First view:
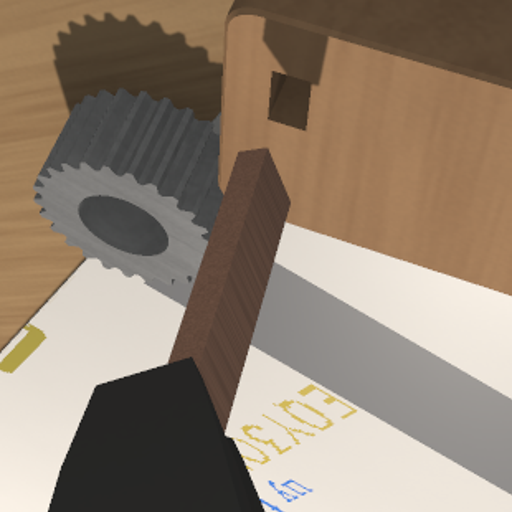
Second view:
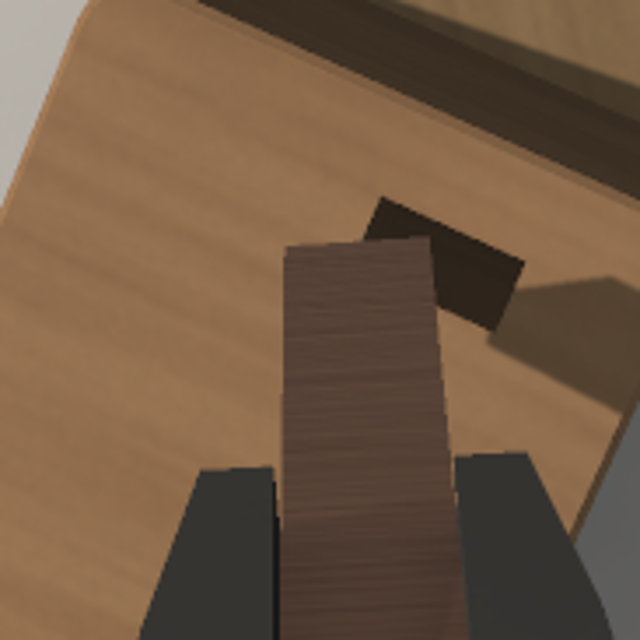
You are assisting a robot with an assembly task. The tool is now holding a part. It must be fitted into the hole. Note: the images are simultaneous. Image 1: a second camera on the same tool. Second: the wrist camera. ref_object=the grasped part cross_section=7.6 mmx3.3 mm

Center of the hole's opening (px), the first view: [289, 101]
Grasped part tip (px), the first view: [264, 177]
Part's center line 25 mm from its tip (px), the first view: [212, 347]
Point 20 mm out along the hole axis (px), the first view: [222, 251]
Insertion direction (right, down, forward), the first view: [0.41, -0.77, 0.48]
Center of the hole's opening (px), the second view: [437, 264]
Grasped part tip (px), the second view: [358, 270]
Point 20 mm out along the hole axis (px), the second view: [377, 334]
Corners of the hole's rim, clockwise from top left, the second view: [381, 195], [526, 261], [494, 333], [350, 266]
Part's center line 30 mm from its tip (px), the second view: [369, 529]
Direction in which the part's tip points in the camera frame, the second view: [0.07, -0.31, 0.95]
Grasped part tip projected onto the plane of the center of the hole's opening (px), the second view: [383, 245]
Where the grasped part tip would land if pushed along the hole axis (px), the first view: [290, 119]

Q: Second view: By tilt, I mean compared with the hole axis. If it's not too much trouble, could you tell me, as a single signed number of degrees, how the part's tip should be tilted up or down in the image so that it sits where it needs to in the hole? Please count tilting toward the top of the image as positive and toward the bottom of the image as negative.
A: -12°

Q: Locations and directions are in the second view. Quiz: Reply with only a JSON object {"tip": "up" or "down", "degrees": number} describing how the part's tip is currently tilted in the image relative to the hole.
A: {"tip": "up", "degrees": 12}

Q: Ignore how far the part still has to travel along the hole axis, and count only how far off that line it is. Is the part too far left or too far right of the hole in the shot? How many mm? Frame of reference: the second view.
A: Left, 3 mm

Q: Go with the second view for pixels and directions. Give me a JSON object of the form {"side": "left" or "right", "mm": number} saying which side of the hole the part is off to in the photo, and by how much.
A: {"side": "left", "mm": 3}

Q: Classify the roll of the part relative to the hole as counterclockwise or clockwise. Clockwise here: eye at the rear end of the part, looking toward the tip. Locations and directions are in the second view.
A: Counterclockwise

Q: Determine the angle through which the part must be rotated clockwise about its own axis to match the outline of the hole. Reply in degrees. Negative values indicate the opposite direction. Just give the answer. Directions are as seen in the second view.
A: +26

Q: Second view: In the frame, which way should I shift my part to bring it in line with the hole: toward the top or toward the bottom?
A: bottom

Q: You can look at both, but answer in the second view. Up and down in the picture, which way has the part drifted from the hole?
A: Up

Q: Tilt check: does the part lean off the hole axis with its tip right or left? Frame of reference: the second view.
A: Left

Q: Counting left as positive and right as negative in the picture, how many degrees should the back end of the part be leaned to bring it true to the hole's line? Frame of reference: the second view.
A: 11°
